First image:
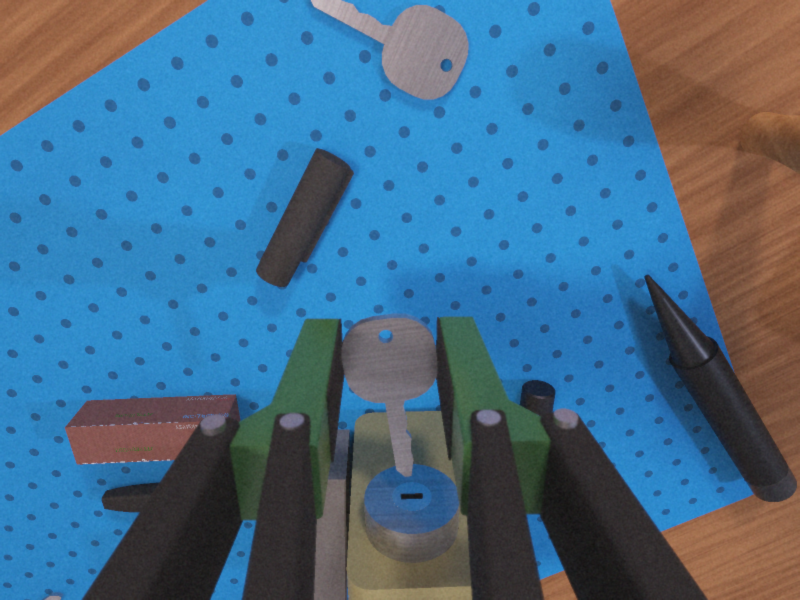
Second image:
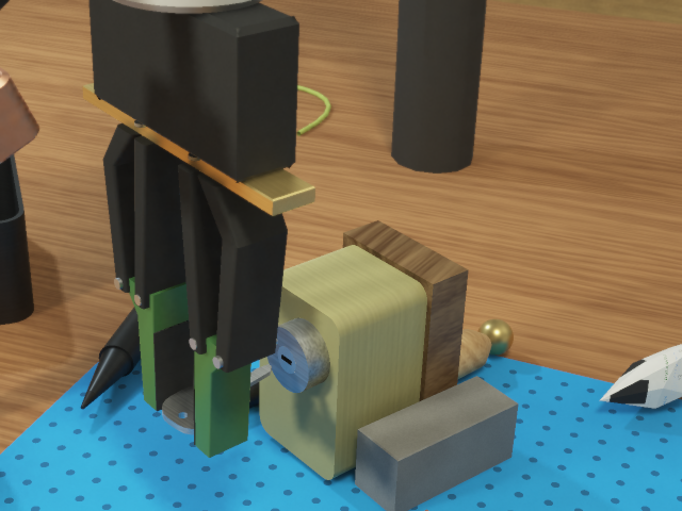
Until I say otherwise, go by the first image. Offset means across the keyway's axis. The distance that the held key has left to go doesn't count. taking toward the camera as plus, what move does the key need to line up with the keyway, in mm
-1 mm

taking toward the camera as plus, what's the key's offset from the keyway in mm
+1 mm

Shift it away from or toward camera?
Away

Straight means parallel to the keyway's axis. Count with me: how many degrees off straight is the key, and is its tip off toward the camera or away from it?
2 degrees, toward the camera.

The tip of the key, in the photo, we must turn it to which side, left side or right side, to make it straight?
left

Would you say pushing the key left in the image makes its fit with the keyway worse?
Yes
